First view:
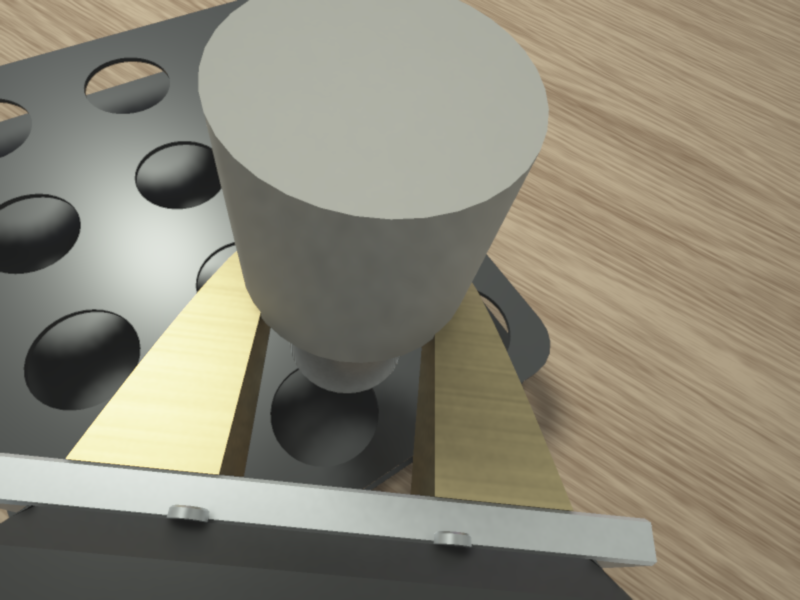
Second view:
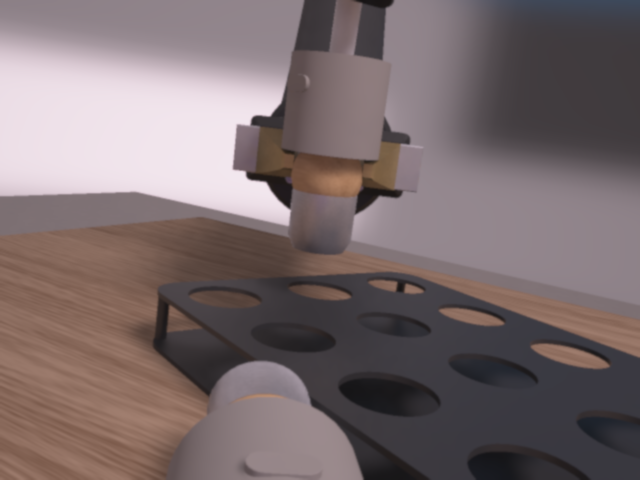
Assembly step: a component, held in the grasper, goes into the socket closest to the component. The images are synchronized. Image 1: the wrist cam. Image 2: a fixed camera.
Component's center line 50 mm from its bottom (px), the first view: [360, 230]
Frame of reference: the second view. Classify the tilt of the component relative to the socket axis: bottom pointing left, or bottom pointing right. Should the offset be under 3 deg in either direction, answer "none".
none
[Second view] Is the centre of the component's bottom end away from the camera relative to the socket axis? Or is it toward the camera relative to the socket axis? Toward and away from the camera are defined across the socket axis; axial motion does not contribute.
Toward
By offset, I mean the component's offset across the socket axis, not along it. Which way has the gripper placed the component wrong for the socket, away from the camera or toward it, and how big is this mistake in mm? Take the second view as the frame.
Toward the camera, 11 mm.
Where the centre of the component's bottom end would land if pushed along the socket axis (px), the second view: [311, 295]
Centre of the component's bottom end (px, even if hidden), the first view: [345, 347]
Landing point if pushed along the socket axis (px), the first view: [343, 375]
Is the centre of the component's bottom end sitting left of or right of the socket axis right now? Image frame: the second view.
Left
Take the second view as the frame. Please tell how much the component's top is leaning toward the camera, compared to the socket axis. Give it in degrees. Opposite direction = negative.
+1
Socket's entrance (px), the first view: [325, 411]
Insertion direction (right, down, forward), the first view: [-0.10, 0.46, 0.88]
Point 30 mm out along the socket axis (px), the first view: [325, 375]
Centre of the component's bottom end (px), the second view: [317, 248]
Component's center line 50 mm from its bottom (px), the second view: [332, 132]
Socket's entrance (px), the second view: [319, 289]
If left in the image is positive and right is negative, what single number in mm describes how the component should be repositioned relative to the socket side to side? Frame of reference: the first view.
+5 mm
